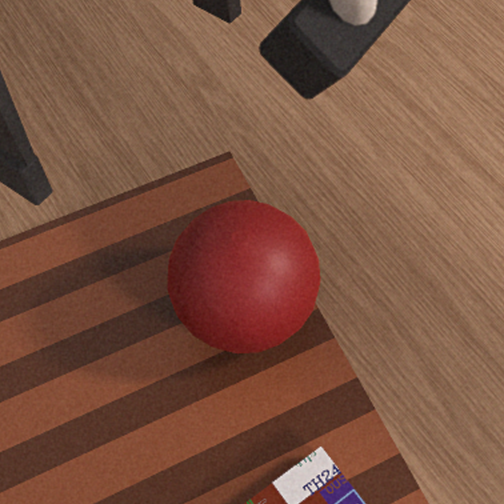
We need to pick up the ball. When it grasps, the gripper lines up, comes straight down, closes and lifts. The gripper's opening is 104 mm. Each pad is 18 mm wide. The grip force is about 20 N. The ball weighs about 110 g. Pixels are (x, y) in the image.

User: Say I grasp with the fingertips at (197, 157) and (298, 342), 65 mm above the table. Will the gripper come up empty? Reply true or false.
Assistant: true
